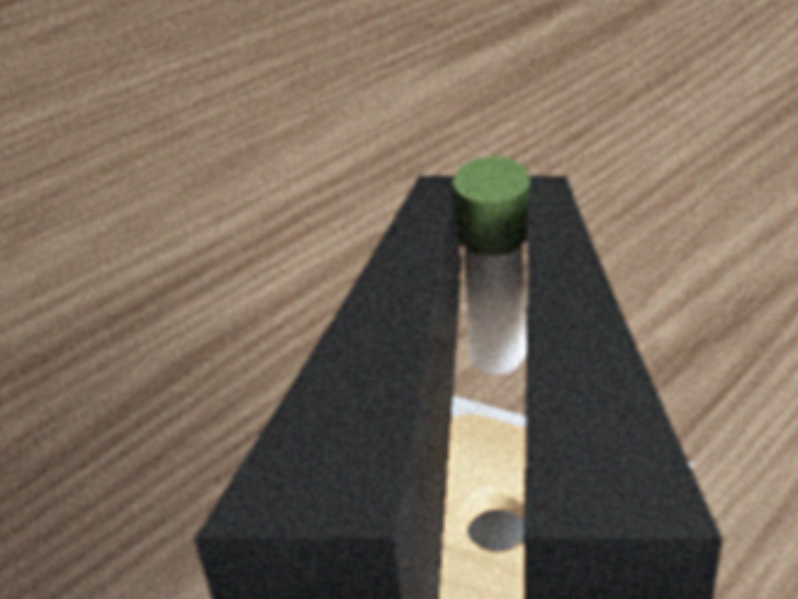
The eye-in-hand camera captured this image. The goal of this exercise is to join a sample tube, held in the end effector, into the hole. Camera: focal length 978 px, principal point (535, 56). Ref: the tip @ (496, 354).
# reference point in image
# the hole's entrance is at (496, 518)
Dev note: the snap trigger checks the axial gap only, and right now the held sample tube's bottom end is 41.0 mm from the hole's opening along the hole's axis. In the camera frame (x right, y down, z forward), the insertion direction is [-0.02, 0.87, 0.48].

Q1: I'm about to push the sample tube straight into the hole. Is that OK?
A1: Yes. It's lined up and straight, so guide it straight in.
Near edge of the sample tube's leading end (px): (496, 374)
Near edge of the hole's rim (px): (496, 548)
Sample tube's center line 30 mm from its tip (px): (492, 209)
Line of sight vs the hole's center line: 36°
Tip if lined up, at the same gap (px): (496, 354)
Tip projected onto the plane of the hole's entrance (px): (496, 518)
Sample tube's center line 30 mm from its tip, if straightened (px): (496, 206)
